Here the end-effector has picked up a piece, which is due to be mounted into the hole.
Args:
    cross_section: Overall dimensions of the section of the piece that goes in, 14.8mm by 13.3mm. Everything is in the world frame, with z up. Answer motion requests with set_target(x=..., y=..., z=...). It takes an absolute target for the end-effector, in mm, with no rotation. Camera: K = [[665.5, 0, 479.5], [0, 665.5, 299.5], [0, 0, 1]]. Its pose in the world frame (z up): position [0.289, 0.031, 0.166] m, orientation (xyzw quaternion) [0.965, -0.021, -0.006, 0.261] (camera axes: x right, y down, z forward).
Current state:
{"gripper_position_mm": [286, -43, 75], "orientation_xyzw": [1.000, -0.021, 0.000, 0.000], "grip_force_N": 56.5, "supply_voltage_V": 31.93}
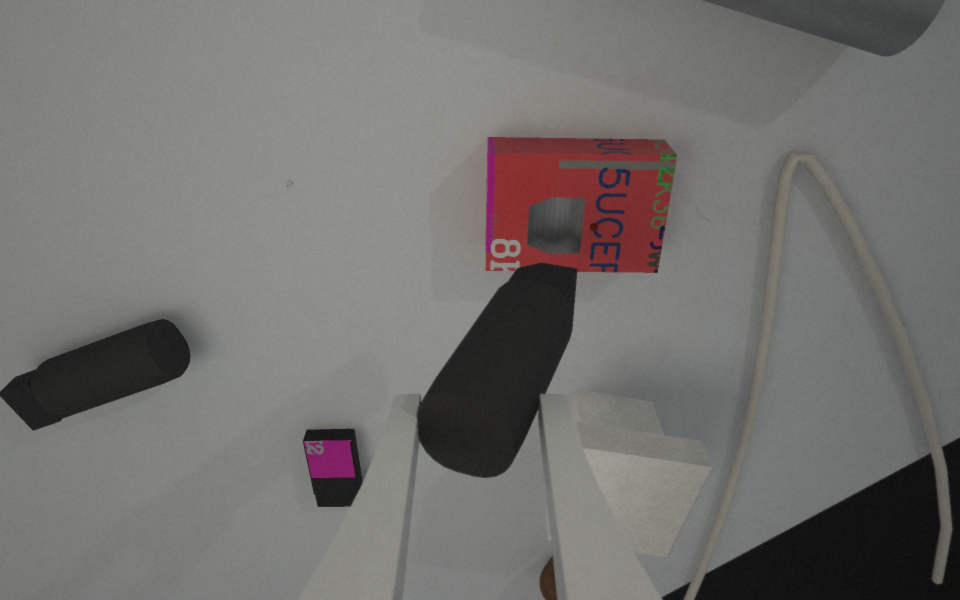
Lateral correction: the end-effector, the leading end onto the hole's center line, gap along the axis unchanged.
set_target(x=291, y=-38, z=75)
